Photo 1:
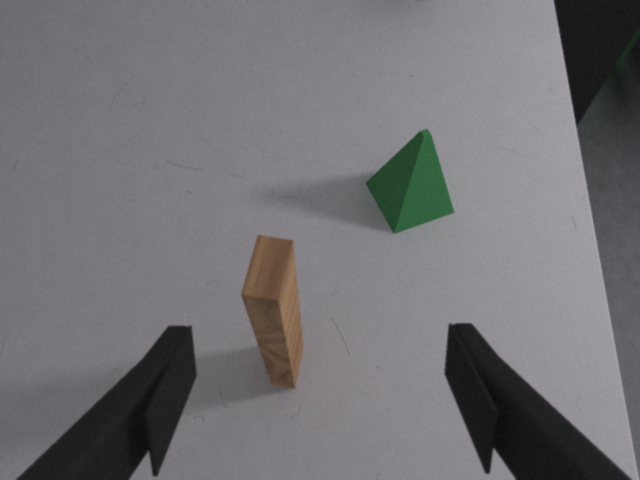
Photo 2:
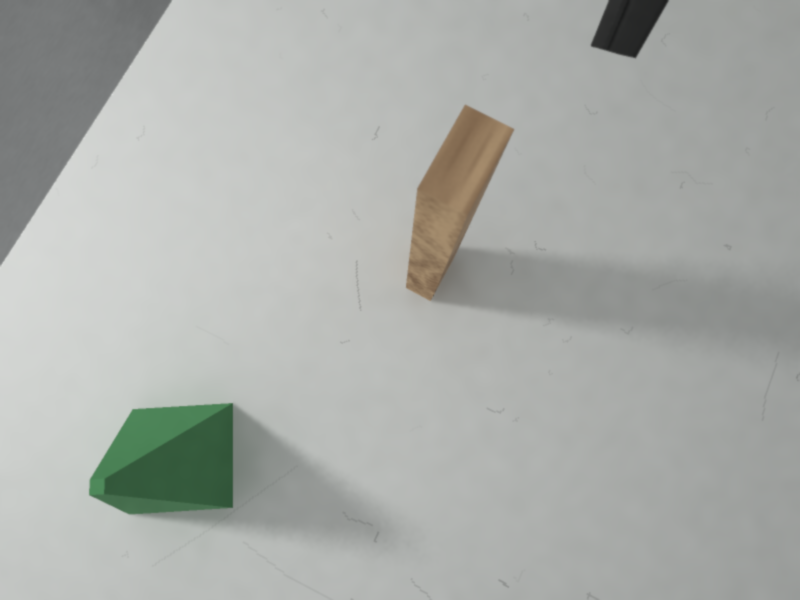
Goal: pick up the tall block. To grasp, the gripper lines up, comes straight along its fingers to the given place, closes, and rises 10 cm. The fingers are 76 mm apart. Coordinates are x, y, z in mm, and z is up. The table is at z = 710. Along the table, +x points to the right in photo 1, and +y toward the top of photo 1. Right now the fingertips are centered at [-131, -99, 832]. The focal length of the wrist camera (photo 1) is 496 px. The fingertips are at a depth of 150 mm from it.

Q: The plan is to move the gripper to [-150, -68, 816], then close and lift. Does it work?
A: Yes.

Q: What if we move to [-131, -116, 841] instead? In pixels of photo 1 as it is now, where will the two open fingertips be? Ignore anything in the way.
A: [179, 402] and [461, 399]

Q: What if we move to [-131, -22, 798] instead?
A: [234, 204] and [406, 202]
